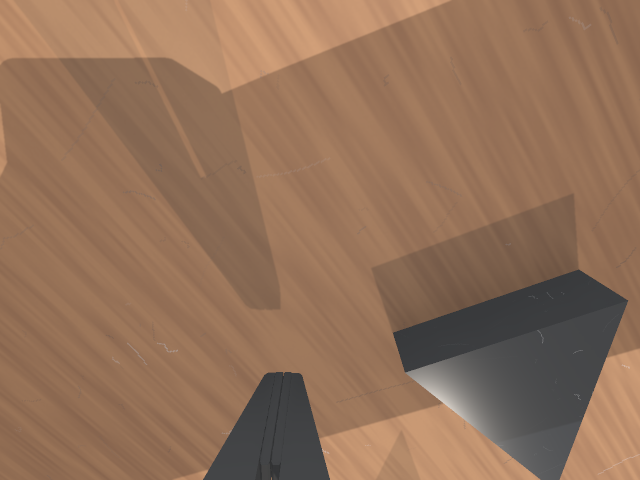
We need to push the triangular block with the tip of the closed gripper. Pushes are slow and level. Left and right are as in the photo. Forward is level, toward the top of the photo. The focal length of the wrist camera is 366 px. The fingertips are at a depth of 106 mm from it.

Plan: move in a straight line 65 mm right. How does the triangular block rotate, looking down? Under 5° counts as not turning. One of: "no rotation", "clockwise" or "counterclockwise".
clockwise

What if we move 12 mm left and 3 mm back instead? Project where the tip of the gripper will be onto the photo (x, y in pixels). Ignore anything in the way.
(243, 388)

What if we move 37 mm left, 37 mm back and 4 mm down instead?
(177, 460)

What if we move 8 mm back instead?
(285, 401)
